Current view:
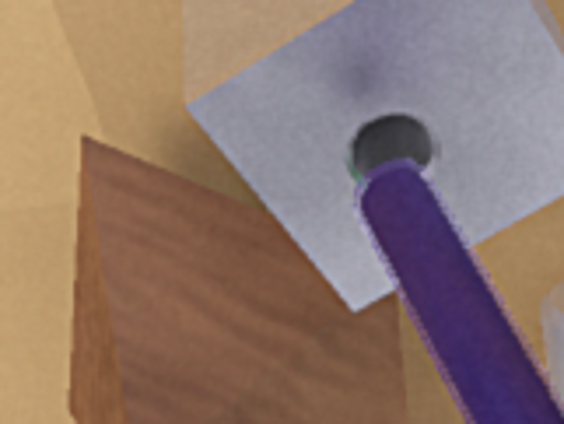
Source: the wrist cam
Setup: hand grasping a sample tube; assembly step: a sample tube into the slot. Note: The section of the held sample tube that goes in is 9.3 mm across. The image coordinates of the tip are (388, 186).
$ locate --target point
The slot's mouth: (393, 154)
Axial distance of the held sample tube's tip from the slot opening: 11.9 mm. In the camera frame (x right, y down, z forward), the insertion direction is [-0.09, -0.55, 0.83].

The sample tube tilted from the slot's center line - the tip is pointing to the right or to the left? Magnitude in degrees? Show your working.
Tip at (388, 186)
30 mm back along its center line: (506, 397)
If it were straight, that would be at (430, 359)
The difference has a component of 65.7 px to the right
At about 10.44 px/mm, that's 65.7 / 10.44 = 6.3 mm
Its back end leans asin(6.3 / 30) = 12° that way, so its tip points to the left
So: Left, 12°
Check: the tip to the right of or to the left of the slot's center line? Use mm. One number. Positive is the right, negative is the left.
-1.5
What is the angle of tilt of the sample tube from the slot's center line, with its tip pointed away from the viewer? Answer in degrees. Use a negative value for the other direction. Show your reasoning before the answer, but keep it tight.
Tip at (388, 186)
30 mm back along its center line: (506, 397)
If it were straight, that would be at (430, 359)
The difference has a component of 69.6 px away from the viewer
At about 7.82 px/mm, that's 69.6 / 7.82 = 8.9 mm
Its back end leans asin(8.9 / 30) = 17° that way, so its tip points toward the viewer
So: -17
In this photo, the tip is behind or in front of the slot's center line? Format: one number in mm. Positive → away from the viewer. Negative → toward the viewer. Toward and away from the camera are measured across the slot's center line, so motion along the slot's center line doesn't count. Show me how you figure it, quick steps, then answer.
Tip at (388, 186), slot at (393, 154)
Gap along the axis ≈ 11.9 mm
Pushed straight in, it lands at (375, 132)
Its miss has a component of 26.2 px toward the viewer
Scale that way ≈ 7.13 px/mm
Offset = 26.2 / 7.13 = 3.7 mm
So: -3.7
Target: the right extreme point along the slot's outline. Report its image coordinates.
(433, 144)
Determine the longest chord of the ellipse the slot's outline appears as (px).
83 px
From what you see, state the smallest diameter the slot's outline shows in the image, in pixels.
69 px
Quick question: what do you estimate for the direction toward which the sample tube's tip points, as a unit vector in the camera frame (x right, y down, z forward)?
[-0.36, -0.70, 0.62]
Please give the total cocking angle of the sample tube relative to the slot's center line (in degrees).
21°
